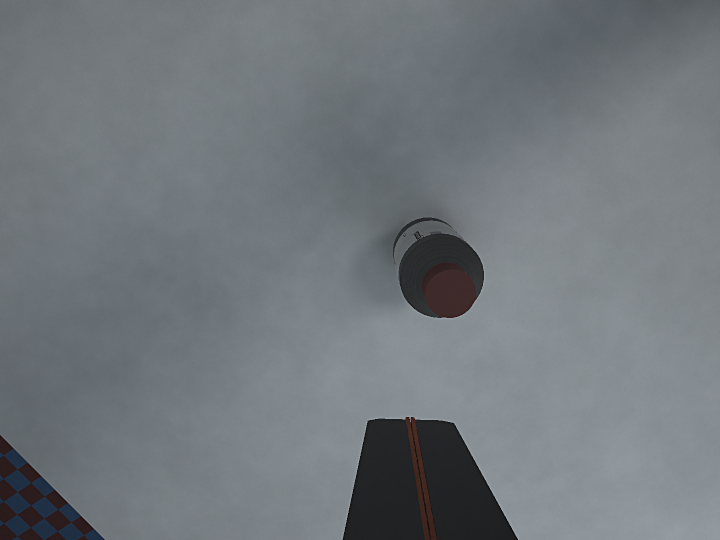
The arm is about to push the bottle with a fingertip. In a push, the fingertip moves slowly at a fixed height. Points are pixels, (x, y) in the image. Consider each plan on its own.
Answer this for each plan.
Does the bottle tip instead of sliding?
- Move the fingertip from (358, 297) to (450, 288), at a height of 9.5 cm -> Yes
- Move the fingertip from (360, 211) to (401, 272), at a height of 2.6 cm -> No
